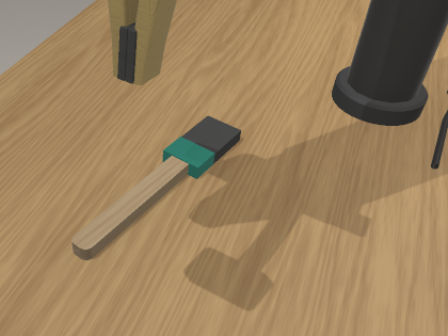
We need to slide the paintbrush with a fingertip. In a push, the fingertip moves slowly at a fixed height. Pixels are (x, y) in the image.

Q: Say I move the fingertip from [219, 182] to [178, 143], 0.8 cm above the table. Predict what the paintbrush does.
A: It slides, and turns counterclockwise by about 25° (seen from above).
